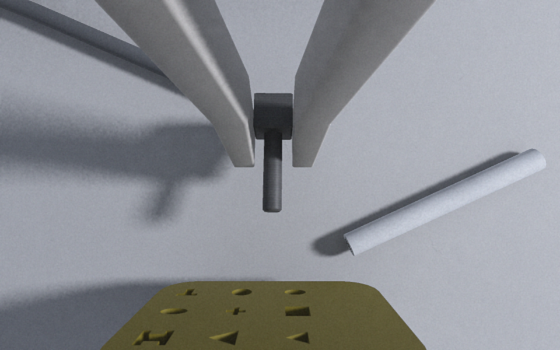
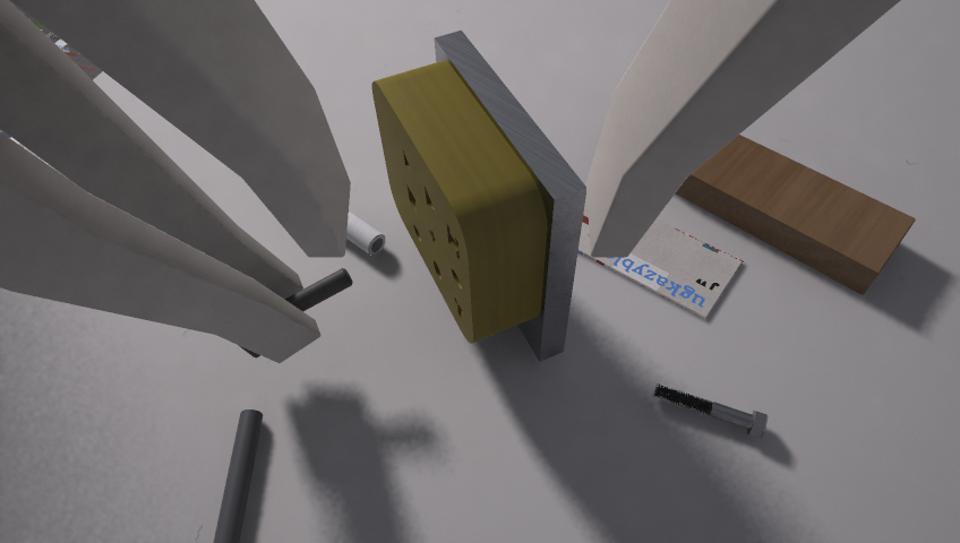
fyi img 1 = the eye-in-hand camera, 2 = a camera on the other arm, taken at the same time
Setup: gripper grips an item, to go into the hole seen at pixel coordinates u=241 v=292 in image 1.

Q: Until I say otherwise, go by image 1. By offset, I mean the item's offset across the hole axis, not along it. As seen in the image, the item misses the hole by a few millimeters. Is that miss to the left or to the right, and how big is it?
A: To the right, 8.2 mm

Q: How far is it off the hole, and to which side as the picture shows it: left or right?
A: 8.2 mm to the right

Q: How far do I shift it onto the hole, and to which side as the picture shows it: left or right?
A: 8.2 mm to the left

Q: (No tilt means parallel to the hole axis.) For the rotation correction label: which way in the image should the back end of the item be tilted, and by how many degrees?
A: Left, 2°

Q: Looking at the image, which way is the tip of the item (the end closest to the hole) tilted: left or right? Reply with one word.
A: left

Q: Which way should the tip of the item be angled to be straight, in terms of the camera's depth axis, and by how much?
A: Away from the camera, 14°

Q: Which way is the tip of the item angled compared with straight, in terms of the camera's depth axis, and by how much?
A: Toward the camera, 14°

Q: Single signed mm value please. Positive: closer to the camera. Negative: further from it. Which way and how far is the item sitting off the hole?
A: 1.0

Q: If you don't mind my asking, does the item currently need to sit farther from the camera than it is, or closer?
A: farther

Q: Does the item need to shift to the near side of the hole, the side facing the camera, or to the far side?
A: far
